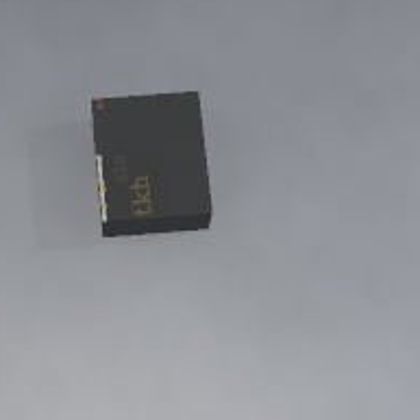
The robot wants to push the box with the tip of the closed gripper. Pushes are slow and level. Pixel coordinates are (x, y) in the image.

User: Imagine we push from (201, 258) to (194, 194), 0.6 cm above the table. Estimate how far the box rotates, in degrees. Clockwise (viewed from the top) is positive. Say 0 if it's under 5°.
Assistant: -13
